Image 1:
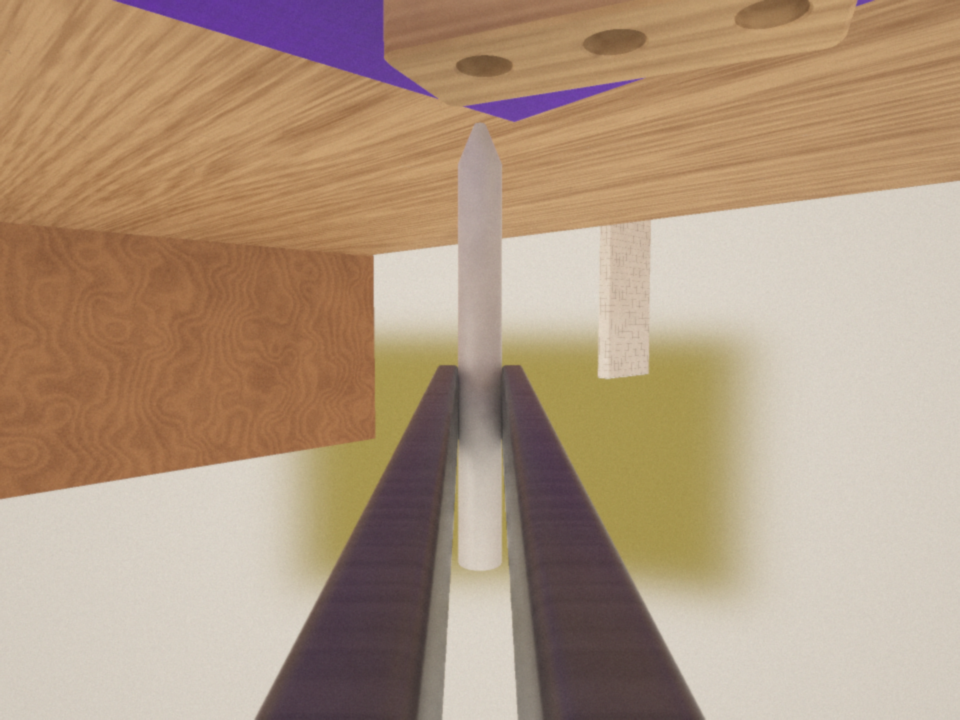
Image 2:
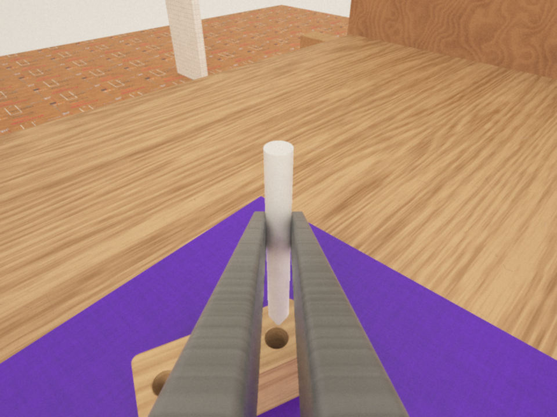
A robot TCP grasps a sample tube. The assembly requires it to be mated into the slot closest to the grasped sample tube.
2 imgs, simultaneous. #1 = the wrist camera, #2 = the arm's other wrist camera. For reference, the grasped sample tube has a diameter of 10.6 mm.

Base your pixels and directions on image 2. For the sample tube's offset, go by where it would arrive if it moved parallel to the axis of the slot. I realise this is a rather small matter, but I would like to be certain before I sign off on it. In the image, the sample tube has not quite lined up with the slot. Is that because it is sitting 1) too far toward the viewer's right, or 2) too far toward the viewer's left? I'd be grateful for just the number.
1
